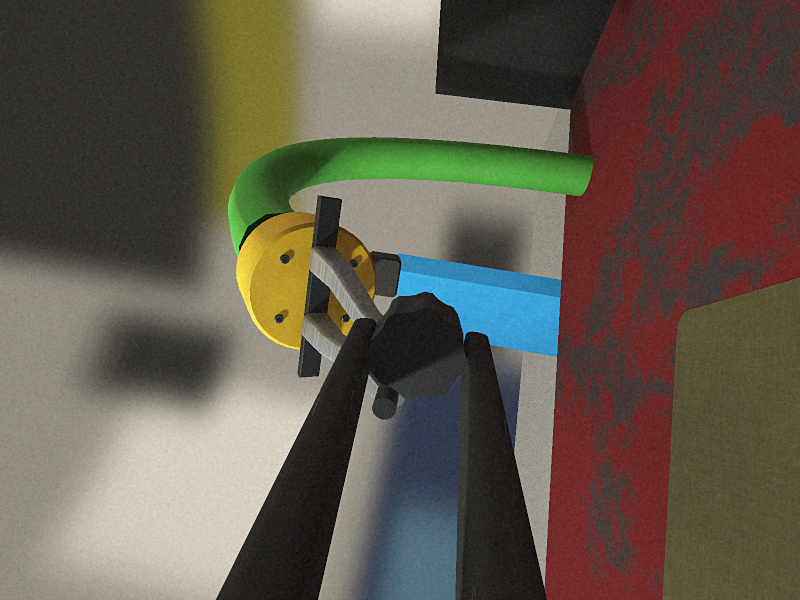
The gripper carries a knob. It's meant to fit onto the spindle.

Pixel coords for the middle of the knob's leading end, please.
(419, 332)

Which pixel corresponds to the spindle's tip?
(384, 408)

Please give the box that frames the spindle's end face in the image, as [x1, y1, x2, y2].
[372, 398, 396, 419]

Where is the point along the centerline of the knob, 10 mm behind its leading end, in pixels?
(418, 345)

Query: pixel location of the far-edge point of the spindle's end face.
(382, 419)

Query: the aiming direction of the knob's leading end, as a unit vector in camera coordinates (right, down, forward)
[0.06, -0.26, 0.96]

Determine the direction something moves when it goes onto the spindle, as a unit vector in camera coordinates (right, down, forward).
[0.09, -0.26, 0.96]

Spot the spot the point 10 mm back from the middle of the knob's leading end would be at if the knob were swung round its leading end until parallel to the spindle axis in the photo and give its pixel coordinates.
(417, 345)

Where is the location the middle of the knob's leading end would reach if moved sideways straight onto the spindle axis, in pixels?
(383, 410)

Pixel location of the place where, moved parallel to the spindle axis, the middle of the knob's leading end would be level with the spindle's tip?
(419, 331)

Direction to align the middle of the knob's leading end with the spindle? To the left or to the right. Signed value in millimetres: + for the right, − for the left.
-5.8

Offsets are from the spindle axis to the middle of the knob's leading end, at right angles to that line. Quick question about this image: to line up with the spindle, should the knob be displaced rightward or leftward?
It should be displaced leftward.

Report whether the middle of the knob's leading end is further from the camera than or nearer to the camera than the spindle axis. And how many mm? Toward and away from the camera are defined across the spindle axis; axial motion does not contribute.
nearer, 26.6 mm

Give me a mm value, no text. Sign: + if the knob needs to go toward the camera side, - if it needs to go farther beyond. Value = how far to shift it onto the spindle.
-26.6

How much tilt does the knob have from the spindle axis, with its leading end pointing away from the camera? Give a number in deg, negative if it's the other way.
0.4
